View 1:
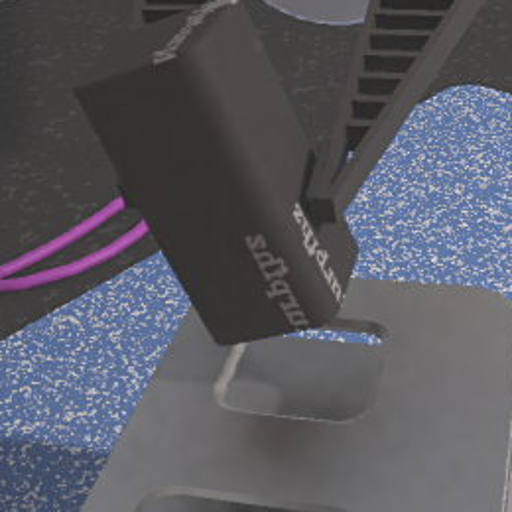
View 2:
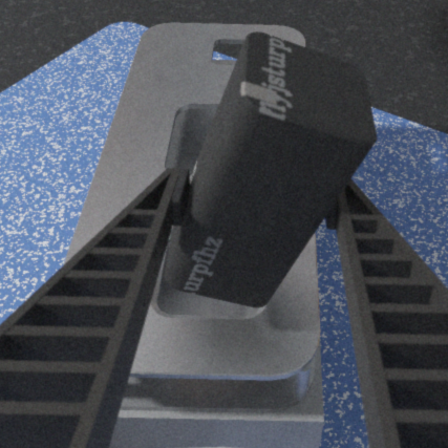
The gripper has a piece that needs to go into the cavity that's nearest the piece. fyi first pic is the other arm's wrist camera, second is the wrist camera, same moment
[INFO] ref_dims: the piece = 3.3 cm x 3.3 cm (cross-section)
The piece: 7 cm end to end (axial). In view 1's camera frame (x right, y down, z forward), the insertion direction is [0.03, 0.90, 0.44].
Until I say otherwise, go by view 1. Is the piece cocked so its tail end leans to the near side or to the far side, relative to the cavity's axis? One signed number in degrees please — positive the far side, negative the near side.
+5

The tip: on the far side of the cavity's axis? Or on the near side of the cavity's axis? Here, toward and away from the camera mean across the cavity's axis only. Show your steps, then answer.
View 1: tip at (288, 295), cavity at (304, 364)
View 2: tip at (220, 256), cavity at (212, 269)
Let g be the gap along the axis, d the offset away from view 1's camera, and s the offset to the right in view 1
s ≈ -2.0 mm
In view 1 it looks 16.7 mm out along the axis: 0.77 g + 0.64 d = 16.7
In view 2 it looks 3.7 mm out along the axis: 0.59 g - 0.8 d - 0.11 s = 3.7
Solving: g = 15.7 mm, d = 7.2 mm
Answer: Far side
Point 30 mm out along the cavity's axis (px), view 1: (294, 262)
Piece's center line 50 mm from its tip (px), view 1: (195, 117)
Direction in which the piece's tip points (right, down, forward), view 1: [0.37, 0.85, 0.38]
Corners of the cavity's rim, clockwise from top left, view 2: (169, 229), (263, 231), (261, 314), (153, 311)
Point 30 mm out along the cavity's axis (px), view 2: (206, 210)
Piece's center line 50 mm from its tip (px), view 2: (279, 143)
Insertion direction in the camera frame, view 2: [-0.02, 0.71, 0.70]
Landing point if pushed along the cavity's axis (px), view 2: (222, 285)
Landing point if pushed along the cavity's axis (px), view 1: (294, 346)

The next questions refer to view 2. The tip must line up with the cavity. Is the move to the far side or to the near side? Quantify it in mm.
Far side, 7.0 mm

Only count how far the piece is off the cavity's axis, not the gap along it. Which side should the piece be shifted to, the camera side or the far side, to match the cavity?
The far side, 7.0 mm.

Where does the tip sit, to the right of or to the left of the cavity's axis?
Right

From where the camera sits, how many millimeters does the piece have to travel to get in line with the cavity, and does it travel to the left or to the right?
3.1 mm, to the left
